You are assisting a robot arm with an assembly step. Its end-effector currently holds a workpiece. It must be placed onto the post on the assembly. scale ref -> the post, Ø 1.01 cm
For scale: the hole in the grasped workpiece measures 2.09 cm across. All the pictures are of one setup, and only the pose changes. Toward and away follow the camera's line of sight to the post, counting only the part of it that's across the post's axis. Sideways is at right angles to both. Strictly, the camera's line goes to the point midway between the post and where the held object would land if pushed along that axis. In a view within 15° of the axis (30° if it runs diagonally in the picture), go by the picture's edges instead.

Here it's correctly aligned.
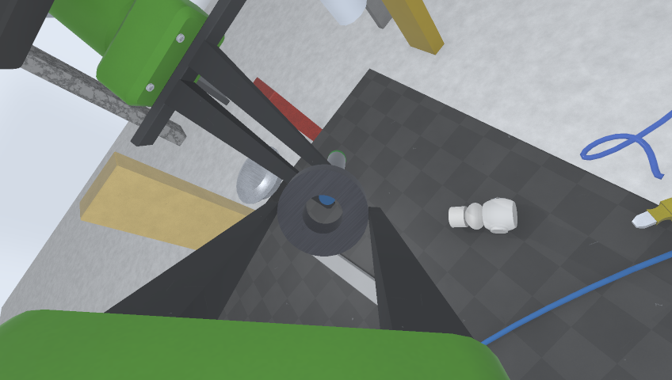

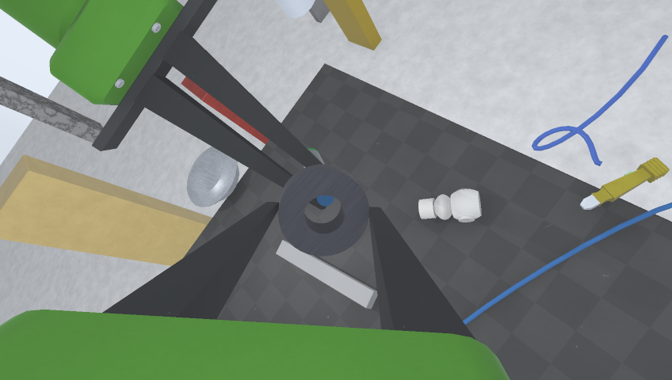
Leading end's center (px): (321, 205)
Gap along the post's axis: 11.4 mm

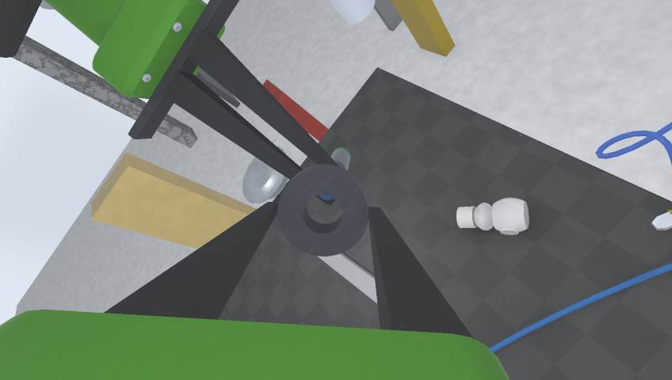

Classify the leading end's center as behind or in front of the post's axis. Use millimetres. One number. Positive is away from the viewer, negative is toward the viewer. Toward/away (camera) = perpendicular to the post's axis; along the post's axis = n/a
5.0
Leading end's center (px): (324, 206)
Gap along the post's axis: 10.6 mm

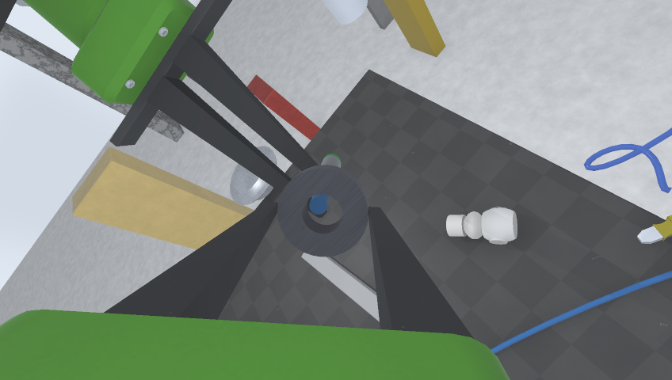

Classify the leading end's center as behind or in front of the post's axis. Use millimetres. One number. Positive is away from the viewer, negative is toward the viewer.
-2.0
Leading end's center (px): (325, 206)
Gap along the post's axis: 3.7 mm
